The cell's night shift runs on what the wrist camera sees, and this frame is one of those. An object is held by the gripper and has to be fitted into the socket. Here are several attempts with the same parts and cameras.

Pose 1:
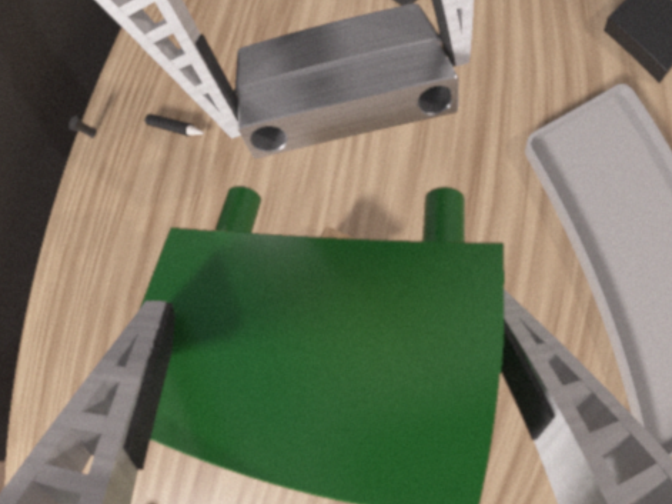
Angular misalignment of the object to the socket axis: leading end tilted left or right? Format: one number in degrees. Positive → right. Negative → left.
+16

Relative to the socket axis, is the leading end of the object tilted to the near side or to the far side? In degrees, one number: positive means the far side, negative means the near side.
-2

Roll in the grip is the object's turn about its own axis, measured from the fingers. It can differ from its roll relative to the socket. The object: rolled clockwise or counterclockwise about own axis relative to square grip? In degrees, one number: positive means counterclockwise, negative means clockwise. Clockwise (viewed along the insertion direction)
+19

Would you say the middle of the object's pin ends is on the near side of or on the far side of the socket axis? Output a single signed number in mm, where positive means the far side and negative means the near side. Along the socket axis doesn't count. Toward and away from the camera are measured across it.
-2.6
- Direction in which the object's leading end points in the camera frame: [0.24, -0.82, 0.51]
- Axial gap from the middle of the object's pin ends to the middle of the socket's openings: 24.3 mm

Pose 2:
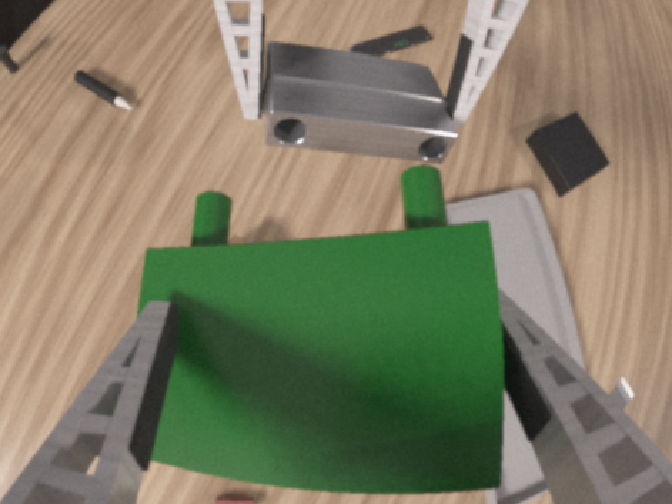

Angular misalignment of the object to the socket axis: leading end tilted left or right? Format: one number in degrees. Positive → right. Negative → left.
+6

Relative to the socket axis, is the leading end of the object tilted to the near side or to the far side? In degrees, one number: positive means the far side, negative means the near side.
-14

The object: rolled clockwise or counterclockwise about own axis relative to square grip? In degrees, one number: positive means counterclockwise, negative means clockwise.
+19

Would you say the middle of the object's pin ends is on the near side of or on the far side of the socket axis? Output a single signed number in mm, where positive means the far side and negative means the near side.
-19.7
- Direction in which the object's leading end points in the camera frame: [0.05, -0.90, 0.44]
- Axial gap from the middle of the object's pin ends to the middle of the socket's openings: 30.4 mm

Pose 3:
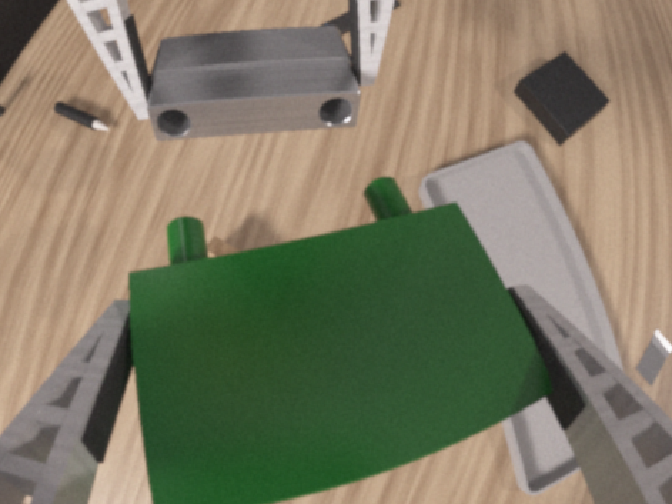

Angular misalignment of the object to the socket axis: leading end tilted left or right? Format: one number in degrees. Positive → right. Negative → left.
-9

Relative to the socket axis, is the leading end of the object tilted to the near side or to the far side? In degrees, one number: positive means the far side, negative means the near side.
0

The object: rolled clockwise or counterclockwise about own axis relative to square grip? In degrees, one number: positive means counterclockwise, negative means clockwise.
0
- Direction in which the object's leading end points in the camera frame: [-0.22, -0.73, 0.65]
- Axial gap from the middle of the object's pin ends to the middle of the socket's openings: 30.8 mm

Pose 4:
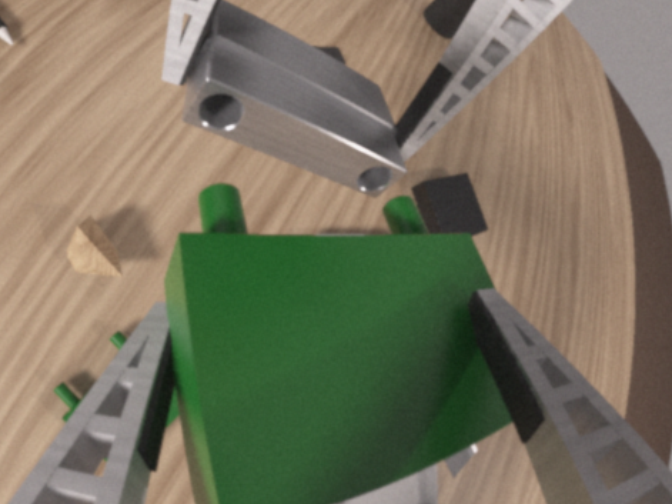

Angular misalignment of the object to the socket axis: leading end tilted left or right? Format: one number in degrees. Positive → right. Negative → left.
-8

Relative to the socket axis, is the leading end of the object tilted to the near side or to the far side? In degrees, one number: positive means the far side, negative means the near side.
-4

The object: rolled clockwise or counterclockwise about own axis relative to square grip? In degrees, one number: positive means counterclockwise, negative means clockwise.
-22

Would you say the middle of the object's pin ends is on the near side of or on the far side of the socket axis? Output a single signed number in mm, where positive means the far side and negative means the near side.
+2.8
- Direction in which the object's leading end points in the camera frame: [-0.20, -0.78, 0.60]
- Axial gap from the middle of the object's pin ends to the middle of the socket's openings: 12.8 mm

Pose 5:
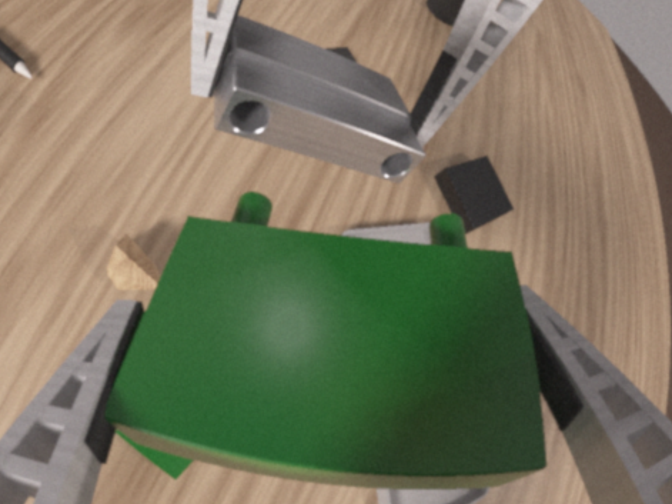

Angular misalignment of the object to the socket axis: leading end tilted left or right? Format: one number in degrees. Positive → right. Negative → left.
+13

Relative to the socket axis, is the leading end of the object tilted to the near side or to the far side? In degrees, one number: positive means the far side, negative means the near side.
+12

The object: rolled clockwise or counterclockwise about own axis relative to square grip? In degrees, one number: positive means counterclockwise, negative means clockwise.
0

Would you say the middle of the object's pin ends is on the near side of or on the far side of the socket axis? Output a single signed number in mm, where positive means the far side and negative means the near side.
+4.3
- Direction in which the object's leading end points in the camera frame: [0.19, -0.65, 0.74]
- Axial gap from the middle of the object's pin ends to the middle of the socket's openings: 19.2 mm

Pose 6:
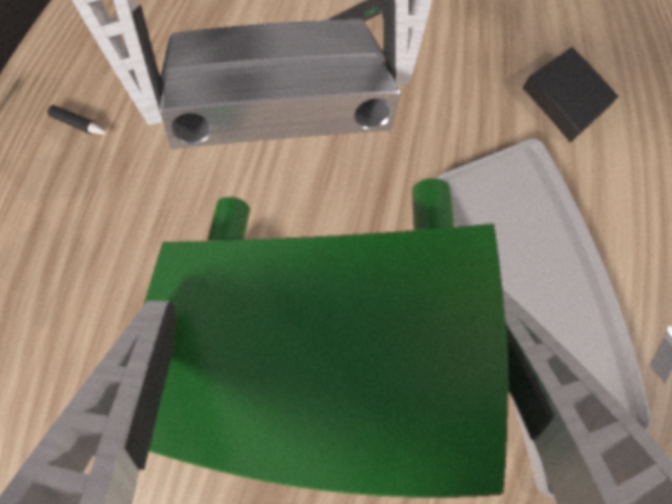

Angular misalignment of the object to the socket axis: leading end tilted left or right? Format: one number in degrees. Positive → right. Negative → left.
+15

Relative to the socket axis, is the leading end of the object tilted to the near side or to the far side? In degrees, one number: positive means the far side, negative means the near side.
-2

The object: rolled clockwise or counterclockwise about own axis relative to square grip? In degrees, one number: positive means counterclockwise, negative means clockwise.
+19

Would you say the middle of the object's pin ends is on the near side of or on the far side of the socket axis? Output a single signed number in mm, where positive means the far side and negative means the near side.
+5.8
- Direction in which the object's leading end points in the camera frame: [0.15, -0.81, 0.57]
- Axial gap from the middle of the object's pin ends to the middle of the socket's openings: 20.6 mm

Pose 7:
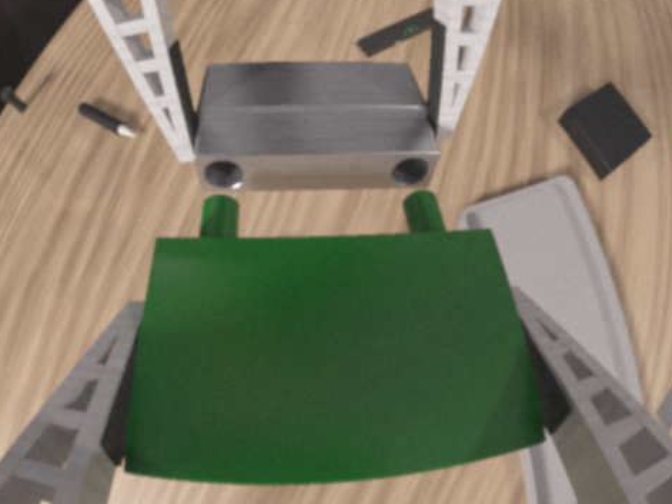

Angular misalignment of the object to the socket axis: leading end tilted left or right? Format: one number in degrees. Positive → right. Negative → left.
0

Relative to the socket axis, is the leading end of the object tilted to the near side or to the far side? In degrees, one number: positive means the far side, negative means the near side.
0

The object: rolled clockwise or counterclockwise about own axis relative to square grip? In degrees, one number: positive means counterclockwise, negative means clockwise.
0

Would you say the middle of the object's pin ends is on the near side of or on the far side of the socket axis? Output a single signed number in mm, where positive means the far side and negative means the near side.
0.0
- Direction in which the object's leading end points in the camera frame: [0.00, -0.76, 0.65]
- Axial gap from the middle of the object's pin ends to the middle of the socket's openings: 8.4 mm

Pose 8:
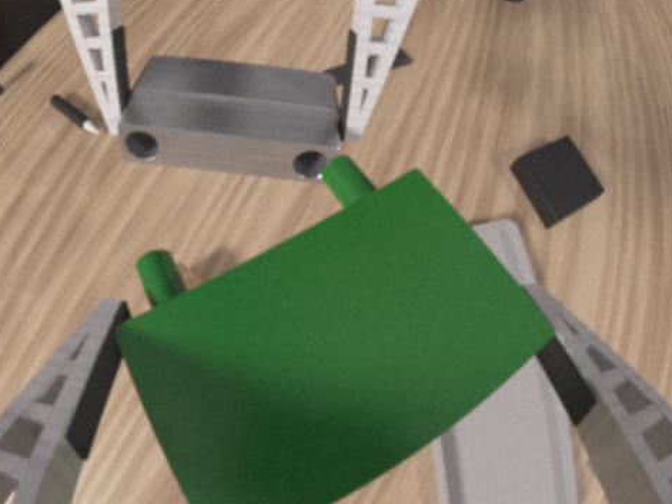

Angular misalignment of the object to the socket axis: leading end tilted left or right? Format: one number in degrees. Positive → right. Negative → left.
-31

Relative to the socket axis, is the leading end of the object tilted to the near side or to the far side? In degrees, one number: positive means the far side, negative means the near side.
-1

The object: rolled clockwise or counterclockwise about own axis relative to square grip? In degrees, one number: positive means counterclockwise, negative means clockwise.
+5

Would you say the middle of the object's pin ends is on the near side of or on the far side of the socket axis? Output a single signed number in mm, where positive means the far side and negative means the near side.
-4.0
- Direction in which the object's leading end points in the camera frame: [-0.47, -0.69, 0.55]
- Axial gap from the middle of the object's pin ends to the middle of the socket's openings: 21.4 mm
